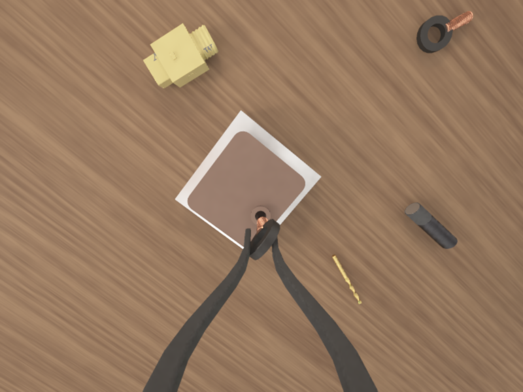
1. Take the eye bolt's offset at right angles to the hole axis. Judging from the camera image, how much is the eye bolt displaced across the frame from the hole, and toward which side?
1 mm toward the right
